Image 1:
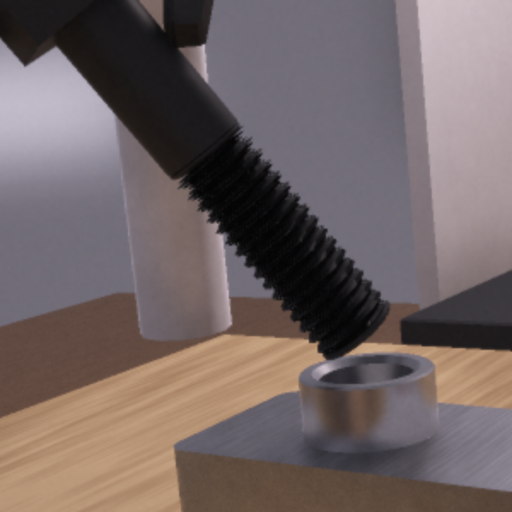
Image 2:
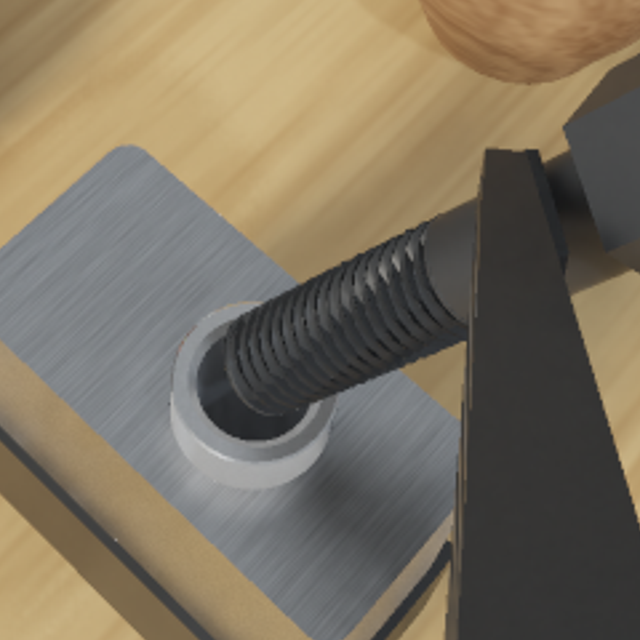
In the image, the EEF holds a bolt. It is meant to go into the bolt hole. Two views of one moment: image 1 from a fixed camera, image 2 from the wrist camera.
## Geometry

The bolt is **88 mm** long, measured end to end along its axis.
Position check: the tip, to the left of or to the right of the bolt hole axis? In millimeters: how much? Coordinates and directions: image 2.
0.9 mm right
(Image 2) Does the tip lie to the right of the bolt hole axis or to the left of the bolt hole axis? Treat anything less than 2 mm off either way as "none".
none
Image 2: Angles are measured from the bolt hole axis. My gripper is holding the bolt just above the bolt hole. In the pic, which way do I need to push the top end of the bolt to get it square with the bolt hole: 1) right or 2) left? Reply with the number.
2
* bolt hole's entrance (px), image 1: (366, 369)
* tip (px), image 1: (358, 333)
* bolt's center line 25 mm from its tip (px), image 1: (270, 228)
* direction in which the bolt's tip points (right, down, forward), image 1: [0.61, 0.75, 0.24]
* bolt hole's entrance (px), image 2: (255, 380)
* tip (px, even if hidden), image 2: (264, 363)
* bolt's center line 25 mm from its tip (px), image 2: (378, 311)
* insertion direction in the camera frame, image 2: [-0.06, 0.56, 0.83]
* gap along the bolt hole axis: 6.9 mm
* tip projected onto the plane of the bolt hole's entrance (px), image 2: (261, 380)
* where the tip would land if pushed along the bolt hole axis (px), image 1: (361, 369)
